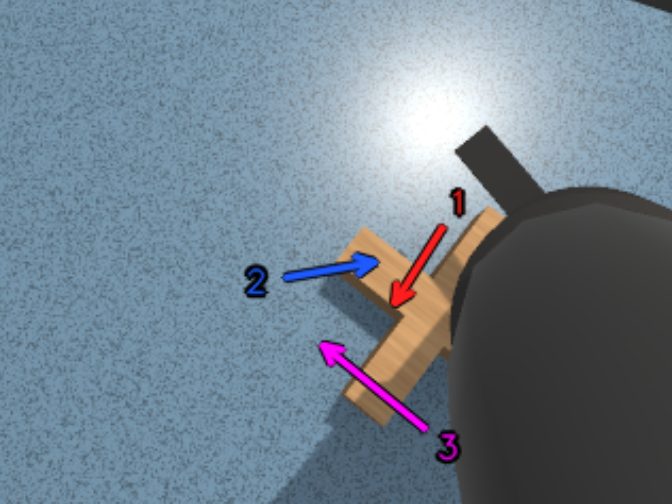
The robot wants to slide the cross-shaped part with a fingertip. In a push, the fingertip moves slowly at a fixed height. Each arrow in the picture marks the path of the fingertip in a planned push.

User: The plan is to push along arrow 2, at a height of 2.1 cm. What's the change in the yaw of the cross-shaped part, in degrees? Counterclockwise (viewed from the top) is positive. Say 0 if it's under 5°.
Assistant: -15
